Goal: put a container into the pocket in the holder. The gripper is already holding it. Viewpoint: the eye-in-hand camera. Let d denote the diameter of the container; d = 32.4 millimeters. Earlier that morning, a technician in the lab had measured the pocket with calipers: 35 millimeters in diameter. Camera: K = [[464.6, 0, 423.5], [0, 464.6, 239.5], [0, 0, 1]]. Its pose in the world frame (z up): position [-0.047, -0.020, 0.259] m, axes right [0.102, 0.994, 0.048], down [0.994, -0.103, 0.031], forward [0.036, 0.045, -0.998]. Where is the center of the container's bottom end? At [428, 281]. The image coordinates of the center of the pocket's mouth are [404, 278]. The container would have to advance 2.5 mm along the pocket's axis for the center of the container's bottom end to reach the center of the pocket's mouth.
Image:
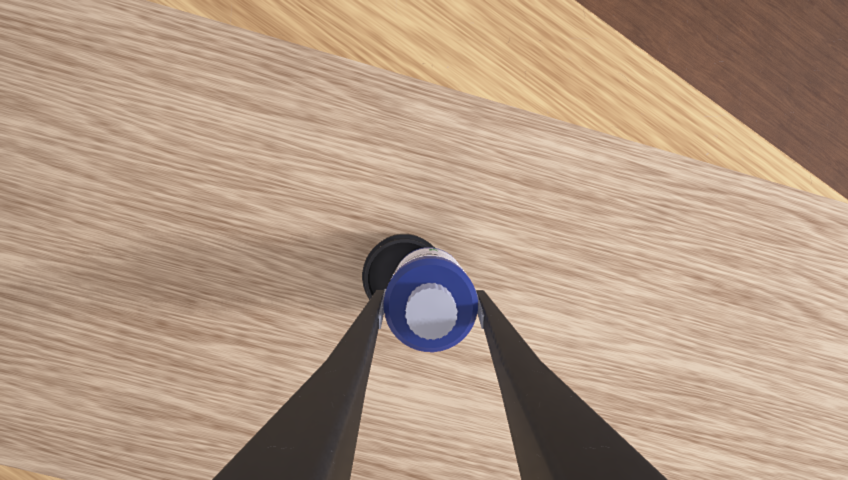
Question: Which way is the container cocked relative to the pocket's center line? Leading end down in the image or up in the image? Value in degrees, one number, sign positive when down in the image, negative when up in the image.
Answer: -0.9
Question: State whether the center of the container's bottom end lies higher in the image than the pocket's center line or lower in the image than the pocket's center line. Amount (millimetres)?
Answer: 0.8 mm lower
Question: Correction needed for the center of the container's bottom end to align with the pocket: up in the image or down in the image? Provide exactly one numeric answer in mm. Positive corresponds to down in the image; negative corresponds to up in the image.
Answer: -0.8
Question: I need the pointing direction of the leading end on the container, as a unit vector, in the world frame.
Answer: [-0.01, 0.05, -1.00]
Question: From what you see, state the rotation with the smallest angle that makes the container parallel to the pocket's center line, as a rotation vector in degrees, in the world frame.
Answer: [-3, -1, 0]
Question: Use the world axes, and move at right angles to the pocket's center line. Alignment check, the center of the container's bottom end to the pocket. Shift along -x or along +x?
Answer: -x
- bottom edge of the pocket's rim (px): [404, 315]
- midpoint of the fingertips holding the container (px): [430, 294]
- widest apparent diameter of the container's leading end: 60 px
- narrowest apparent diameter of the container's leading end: 59 px
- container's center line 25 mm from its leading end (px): [429, 289]
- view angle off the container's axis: 7.7°
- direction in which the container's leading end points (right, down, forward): [0.00, -0.05, 1.00]
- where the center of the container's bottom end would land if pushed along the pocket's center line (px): [428, 280]
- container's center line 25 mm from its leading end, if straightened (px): [432, 288]
